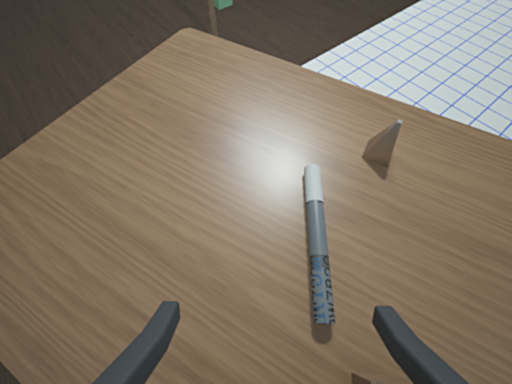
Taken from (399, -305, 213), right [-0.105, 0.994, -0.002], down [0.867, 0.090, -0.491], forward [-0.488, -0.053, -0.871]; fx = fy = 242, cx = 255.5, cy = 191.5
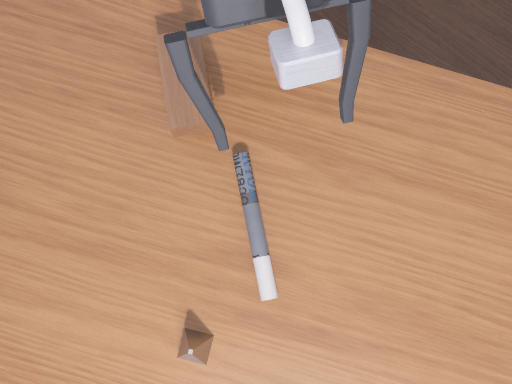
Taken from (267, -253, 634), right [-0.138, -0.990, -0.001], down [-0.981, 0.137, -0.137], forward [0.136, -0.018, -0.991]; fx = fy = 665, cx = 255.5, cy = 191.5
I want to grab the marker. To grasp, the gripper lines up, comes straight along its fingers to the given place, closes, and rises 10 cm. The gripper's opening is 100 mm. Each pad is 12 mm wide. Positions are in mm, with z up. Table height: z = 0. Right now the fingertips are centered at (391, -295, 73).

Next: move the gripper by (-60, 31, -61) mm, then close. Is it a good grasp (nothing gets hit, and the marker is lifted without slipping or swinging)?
Yes

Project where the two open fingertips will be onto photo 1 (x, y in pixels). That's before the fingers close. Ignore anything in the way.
(253, 241) and (371, 243)

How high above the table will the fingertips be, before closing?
12 mm

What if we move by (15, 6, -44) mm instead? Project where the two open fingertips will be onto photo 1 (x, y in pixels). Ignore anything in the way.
(201, 341) and (357, 345)

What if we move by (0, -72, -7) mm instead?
(58, 296) and (235, 300)

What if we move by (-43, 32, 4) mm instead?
(250, 234) and (422, 237)

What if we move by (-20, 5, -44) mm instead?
(210, 284) and (349, 286)

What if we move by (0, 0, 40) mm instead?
(150, 304) and (417, 310)

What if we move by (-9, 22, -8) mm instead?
(226, 298) and (404, 302)

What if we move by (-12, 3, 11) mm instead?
(185, 283) and (385, 287)

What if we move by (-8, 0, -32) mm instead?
(196, 299) and (350, 303)
